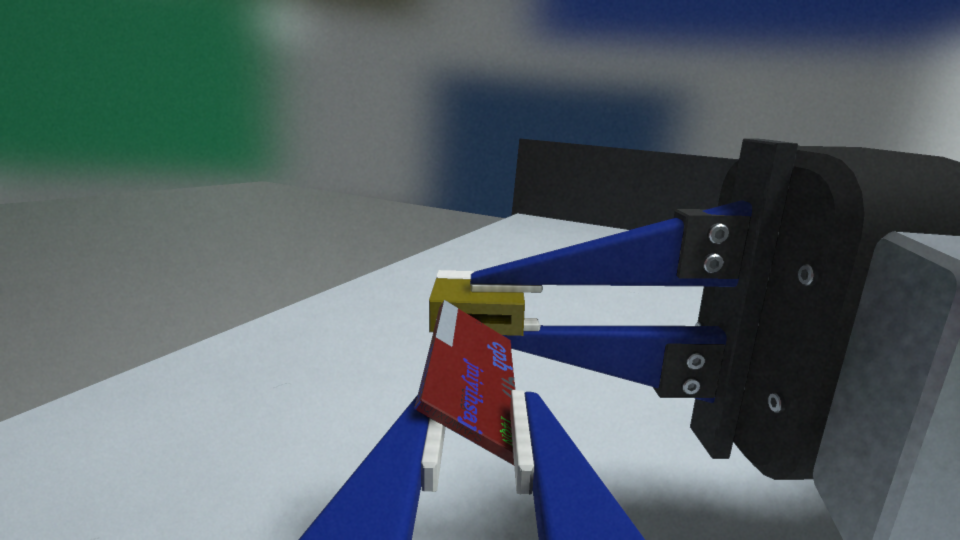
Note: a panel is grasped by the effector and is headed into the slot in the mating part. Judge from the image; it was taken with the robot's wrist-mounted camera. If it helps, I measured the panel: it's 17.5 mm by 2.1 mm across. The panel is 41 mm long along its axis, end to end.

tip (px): [475, 323]
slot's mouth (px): [476, 318]
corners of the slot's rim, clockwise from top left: [441, 312], [511, 315], [511, 324], [441, 322]
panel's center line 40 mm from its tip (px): [469, 431]
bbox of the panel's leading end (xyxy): [439, 299, 510, 347]
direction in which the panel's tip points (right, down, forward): [0.01, -0.29, 0.96]
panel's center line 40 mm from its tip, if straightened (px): [464, 436]
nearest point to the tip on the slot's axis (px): [473, 347]
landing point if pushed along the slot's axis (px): [477, 296]

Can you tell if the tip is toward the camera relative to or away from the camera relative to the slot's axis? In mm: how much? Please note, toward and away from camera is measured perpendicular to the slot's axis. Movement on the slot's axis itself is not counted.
toward, 6 mm

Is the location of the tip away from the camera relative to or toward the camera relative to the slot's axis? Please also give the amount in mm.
toward, 6 mm

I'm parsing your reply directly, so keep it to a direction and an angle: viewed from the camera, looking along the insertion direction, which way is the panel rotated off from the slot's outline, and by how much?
clockwise 32°

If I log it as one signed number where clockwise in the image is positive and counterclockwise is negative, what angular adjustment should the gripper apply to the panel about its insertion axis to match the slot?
-32°

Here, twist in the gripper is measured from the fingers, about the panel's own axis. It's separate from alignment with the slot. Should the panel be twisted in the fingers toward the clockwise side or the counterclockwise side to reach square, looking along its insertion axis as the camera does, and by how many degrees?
the counterclockwise side, 32 degrees

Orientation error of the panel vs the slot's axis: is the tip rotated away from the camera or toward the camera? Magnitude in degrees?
away, 2°

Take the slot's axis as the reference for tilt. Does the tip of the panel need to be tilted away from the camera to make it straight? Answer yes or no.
no

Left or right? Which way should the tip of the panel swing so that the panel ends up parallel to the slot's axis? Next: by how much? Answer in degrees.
right, 1°
